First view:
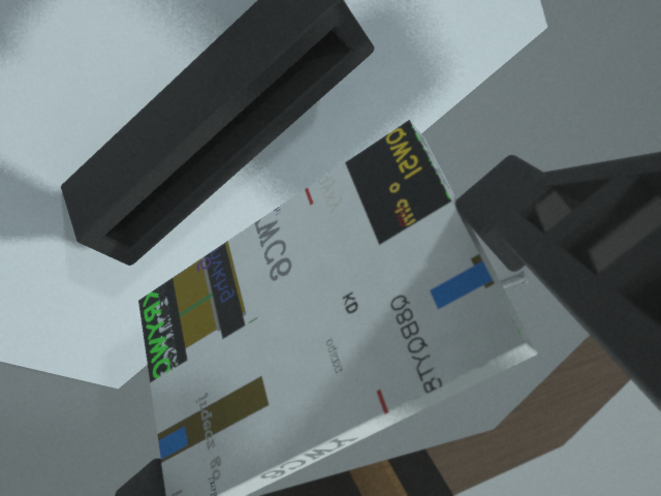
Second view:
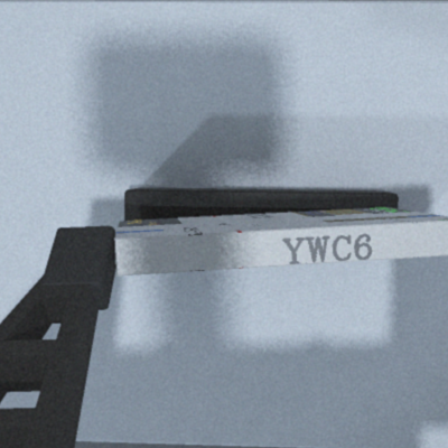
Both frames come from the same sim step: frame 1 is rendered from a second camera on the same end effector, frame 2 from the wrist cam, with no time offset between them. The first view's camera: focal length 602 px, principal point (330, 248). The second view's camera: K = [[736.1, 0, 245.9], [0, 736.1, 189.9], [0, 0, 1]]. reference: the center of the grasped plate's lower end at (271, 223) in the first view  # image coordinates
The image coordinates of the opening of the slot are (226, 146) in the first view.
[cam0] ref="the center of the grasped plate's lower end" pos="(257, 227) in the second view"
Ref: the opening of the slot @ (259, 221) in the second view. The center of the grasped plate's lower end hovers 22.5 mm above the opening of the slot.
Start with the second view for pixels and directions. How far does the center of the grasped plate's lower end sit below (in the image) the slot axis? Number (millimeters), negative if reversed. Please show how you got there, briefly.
Leading end at (257, 227), slot at (259, 221)
Gap along the axis ≈ 22.5 mm
Pushed straight in, it lands at (260, 220)
Its miss has a component of 1.1 px up in the image
Scale that way ≈ 4.03 px/mm
Offset = 1.1 / 4.03 = 0.3 mm
Final answer: -0.3

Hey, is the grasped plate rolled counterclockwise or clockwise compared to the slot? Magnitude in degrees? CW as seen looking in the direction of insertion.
counterclockwise, 3°

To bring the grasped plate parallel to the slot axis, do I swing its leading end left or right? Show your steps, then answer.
Leading end at (257, 227)
30 mm back along its center line: (286, 241)
If it were straight, that would be at (252, 242)
The difference has a component of 33.7 px right
At about 5.66 px/mm, that's 33.7 / 5.66 = 6.0 mm
Its tail end leans asin(6.0 / 30) = 12° that way, so its leading end points left
Final answer: right

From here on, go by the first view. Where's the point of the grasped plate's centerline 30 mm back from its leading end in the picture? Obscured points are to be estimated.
(320, 382)

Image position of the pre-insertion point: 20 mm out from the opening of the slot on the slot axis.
(265, 213)

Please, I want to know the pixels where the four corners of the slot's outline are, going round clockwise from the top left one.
(105, 236), (335, 28), (352, 51), (130, 249)

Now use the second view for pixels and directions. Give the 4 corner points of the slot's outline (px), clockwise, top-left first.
(140, 205), (381, 209), (381, 237), (139, 233)

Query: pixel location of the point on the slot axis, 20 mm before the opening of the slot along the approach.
(257, 228)

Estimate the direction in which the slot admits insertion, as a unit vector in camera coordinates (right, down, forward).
[0.05, -0.03, 1.00]

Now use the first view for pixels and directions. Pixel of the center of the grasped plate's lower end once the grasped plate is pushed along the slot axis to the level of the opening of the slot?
(226, 147)

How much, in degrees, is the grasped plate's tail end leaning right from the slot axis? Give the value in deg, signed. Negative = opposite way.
-11

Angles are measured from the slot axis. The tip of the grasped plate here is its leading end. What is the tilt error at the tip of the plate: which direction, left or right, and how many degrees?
Right, 11°
